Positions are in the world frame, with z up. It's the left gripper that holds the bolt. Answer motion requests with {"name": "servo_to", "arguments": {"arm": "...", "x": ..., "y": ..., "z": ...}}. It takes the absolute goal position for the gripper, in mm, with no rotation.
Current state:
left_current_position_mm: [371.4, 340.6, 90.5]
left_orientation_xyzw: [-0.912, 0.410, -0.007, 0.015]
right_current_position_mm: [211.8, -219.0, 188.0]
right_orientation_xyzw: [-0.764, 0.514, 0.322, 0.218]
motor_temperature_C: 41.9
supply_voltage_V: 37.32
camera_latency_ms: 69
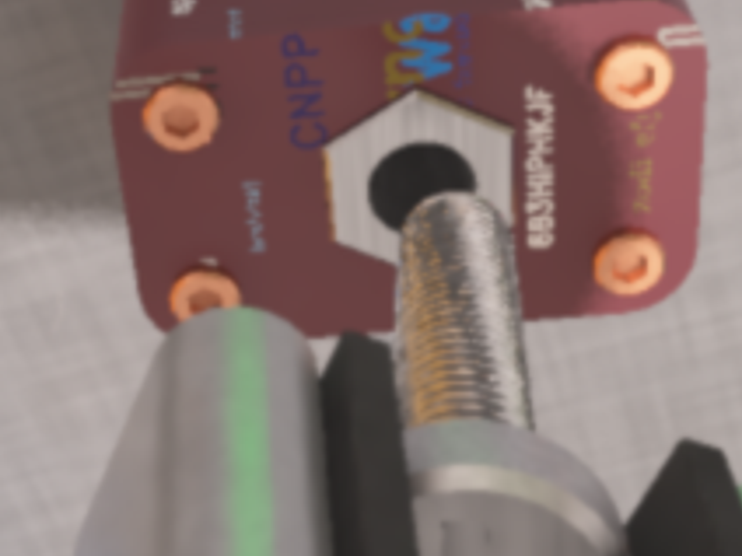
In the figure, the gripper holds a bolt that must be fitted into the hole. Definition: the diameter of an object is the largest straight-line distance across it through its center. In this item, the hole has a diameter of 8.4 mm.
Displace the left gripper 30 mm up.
{"name": "servo_to", "arguments": {"arm": "left", "x": 371.4, "y": 340.6, "z": 120.5}}

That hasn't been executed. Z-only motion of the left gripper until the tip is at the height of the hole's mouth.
{"name": "servo_to", "arguments": {"arm": "left", "x": 371.4, "y": 340.6, "z": 77.1}}
